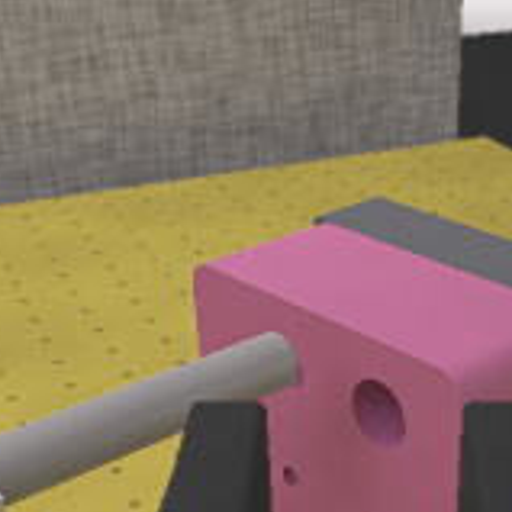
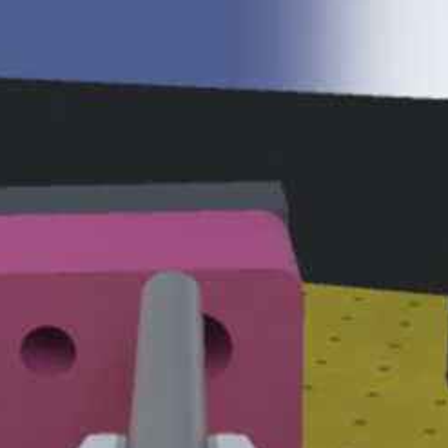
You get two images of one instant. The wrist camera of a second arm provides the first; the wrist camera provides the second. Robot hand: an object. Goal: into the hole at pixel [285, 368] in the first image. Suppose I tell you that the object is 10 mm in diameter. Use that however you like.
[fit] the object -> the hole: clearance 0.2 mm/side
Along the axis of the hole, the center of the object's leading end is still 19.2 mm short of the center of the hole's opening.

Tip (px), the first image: (285, 357)
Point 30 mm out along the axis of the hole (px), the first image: (165, 419)
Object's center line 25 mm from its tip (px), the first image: (165, 405)
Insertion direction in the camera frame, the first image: [0.71, -0.39, 0.58]
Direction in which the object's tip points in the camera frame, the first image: [0.72, -0.38, 0.58]
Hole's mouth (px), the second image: (48, 351)
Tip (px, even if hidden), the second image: (171, 296)
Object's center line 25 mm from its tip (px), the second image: (170, 353)
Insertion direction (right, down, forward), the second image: [0.00, -0.34, 0.94]
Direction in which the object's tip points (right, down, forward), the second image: [0.01, -0.33, 0.94]
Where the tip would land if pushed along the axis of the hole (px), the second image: (171, 259)
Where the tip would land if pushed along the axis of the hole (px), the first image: (364, 324)
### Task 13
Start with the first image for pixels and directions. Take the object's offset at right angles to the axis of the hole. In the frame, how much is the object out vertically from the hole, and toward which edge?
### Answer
1.9 mm, toward the top edge
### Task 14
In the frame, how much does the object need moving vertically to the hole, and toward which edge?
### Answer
1.9 mm, toward the bottom edge
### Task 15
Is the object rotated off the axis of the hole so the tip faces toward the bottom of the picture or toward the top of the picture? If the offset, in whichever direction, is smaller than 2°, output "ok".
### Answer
ok
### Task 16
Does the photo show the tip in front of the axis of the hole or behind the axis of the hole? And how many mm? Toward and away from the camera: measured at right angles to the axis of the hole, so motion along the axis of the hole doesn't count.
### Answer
28.8 mm in front
